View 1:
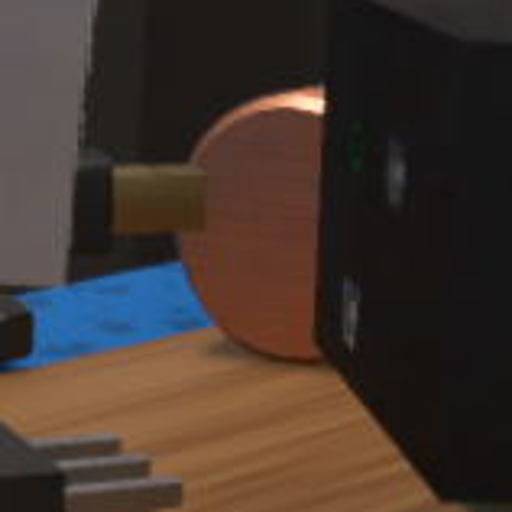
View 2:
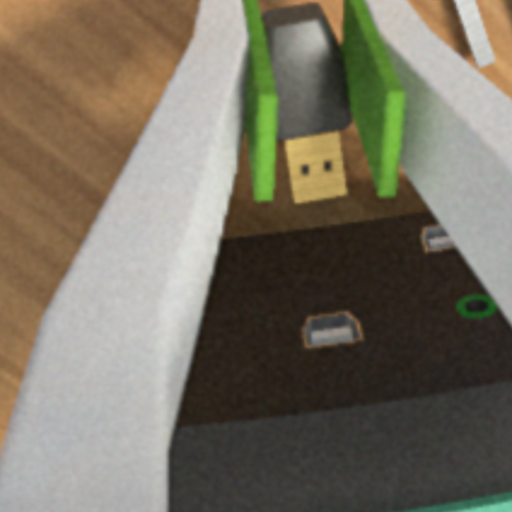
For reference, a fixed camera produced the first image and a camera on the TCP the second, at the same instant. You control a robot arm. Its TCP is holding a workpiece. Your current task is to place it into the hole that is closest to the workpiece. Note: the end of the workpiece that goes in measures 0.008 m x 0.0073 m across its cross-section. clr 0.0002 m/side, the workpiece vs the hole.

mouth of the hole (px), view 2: (331, 329)
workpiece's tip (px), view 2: (318, 189)
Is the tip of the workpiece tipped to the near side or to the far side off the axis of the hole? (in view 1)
far side
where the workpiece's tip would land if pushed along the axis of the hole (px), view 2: (328, 318)
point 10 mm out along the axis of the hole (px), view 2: (327, 279)
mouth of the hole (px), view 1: (395, 175)
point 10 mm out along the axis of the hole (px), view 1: (318, 174)
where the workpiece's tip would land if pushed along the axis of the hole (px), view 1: (394, 199)
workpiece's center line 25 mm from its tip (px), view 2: (296, 42)
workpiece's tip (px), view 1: (200, 198)
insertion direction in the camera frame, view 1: [0.98, 0.03, 0.22]
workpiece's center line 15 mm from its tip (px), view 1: (81, 201)
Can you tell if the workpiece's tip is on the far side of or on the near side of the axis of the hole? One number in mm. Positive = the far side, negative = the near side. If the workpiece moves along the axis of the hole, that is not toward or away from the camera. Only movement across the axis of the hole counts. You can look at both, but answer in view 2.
3.2
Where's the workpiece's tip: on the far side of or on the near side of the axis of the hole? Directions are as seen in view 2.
far side
